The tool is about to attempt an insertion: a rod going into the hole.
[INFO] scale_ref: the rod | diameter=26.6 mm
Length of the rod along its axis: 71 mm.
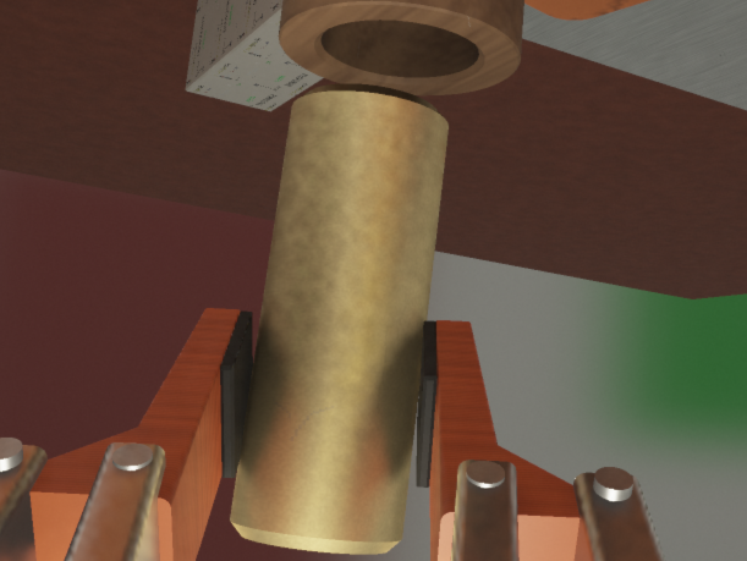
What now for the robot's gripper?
Shift the rod 4 mm right and 2 mm towards the camera. Then push it straight in.
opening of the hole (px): (399, 55)
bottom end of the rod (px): (371, 107)
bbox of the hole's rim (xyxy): [320, 22, 478, 83]
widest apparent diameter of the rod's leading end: 133 px
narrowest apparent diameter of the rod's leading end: 42 px
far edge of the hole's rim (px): (396, 82)
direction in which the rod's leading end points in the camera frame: [0.11, -0.97, 0.23]
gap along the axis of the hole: 9 mm
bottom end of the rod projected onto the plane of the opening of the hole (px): (376, 57)
